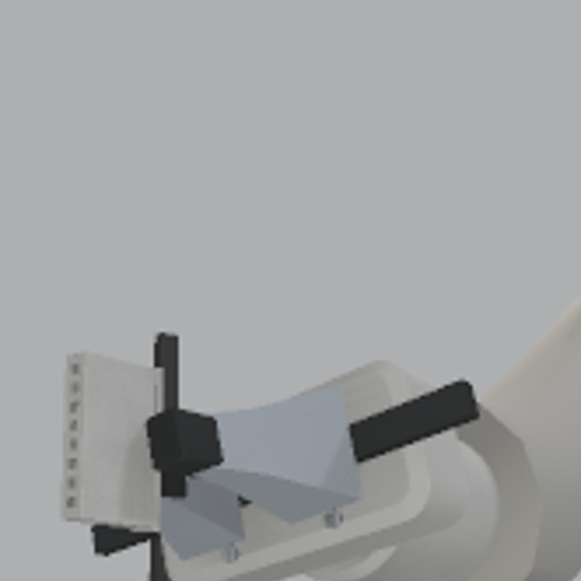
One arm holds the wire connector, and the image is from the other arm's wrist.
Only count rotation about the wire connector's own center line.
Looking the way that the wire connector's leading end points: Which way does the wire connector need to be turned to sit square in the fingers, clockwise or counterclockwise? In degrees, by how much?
14° clockwise

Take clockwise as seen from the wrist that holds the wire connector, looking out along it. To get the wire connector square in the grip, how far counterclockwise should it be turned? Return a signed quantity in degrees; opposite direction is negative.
-14

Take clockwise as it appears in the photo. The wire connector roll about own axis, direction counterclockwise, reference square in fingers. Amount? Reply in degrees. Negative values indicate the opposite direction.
-14

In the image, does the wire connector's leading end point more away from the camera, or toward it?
toward
